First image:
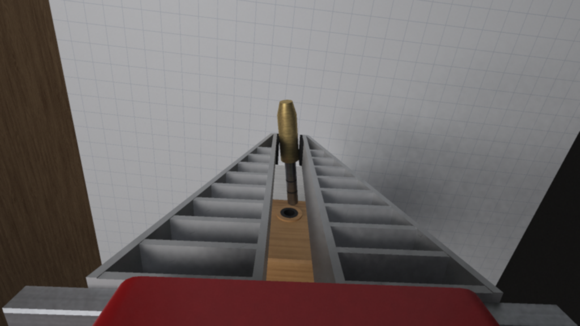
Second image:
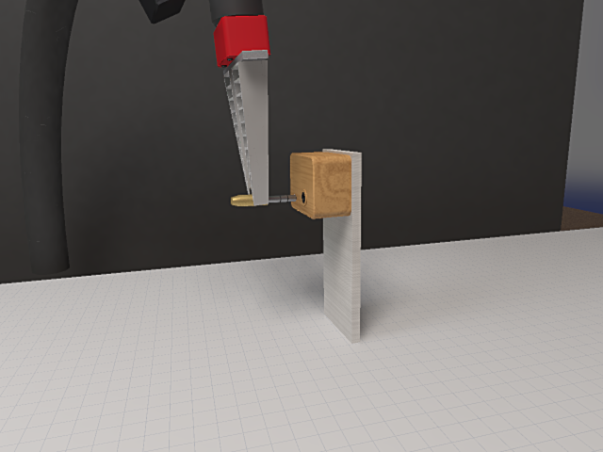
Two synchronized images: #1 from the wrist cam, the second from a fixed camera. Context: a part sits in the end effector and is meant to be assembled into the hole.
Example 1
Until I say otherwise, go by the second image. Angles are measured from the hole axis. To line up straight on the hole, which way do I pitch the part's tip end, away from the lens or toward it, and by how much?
Toward the lens, 7.0°
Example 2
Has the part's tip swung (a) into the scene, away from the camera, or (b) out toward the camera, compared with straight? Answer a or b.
a
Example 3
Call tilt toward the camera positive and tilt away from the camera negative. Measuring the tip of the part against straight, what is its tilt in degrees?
-7.0°
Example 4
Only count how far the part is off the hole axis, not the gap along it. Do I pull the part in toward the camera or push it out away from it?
Pull it in toward the camera, 1.9 mm.
